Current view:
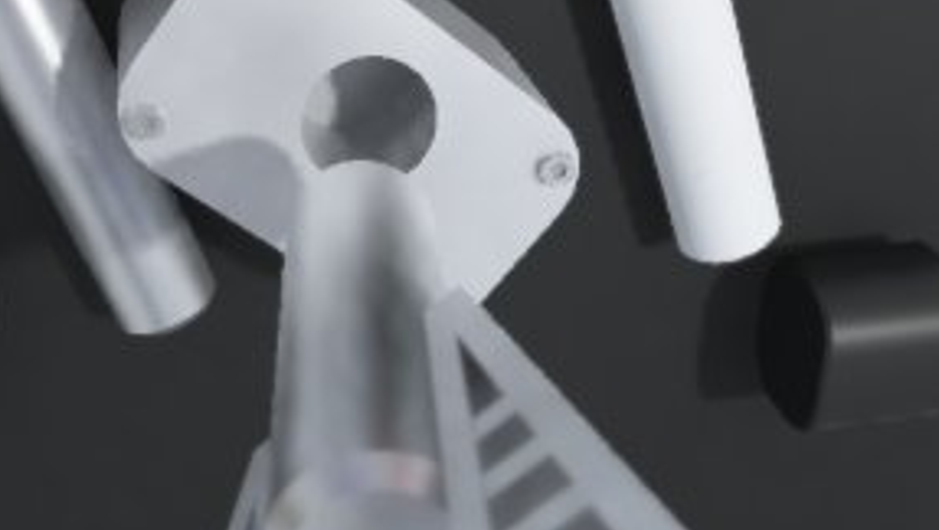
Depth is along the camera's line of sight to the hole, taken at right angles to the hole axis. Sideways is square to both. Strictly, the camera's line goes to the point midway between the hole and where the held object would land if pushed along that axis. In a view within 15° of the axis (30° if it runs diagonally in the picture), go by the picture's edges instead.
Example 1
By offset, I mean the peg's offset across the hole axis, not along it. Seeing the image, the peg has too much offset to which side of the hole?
The left
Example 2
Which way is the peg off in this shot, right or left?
It's off to the left.
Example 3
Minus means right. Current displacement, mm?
6 mm
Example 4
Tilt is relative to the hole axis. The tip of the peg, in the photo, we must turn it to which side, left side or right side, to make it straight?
left
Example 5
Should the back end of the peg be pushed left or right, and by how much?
Right, 6°
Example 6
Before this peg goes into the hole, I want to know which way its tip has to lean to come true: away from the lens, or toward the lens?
Toward the lens
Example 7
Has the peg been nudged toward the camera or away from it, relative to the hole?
Away from it
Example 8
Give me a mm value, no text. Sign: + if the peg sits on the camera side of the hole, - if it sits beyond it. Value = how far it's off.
-2
